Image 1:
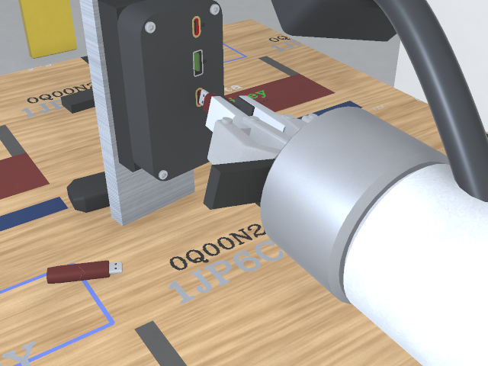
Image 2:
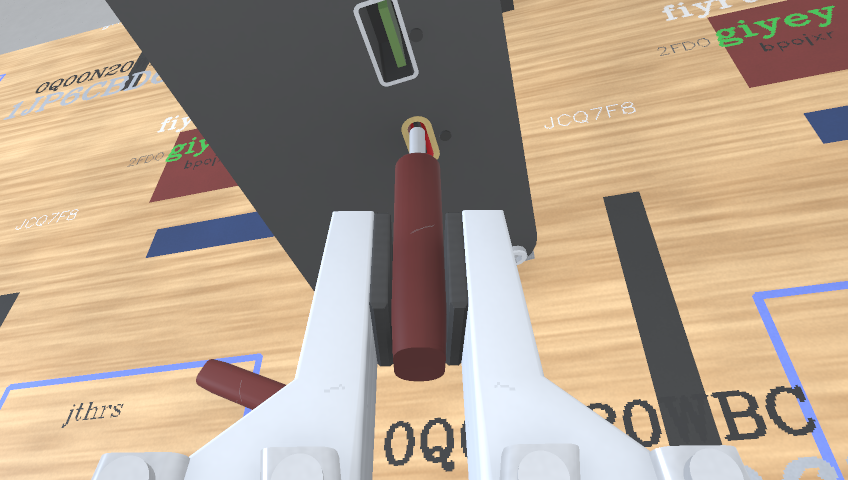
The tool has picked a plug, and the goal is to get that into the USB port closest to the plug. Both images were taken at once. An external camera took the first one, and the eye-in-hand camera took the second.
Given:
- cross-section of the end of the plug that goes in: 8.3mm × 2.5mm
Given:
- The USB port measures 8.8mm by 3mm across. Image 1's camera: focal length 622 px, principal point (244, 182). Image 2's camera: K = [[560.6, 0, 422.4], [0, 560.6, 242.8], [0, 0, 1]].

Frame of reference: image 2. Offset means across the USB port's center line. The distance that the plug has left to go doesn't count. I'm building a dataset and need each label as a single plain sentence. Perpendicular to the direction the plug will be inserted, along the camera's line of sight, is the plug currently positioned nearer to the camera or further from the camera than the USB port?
It is positioned nearer to the camera.

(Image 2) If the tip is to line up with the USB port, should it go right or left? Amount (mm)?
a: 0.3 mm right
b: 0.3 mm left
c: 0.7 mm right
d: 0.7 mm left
c

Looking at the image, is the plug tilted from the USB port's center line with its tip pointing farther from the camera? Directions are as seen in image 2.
No

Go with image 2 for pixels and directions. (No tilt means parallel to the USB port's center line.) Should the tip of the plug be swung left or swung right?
It should be swung left.

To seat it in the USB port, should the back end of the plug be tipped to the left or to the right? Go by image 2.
right

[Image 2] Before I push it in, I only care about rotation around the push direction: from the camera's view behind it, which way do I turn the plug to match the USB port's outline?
Counterclockwise

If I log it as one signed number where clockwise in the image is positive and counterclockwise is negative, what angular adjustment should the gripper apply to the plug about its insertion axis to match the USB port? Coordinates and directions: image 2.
-14°
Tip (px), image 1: (201, 96)
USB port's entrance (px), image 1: (199, 97)
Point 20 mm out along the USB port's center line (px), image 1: (224, 109)
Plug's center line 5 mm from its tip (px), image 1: (206, 100)
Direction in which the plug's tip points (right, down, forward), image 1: [-0.57, -0.47, 0.67]
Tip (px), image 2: (417, 145)
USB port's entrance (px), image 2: (421, 141)
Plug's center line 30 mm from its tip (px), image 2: (418, 297)
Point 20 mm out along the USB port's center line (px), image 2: (437, 226)
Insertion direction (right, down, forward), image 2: [-0.12, -0.74, 0.66]
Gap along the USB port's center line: 2.6 mm
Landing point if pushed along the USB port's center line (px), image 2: (415, 135)
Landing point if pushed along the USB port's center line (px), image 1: (198, 94)
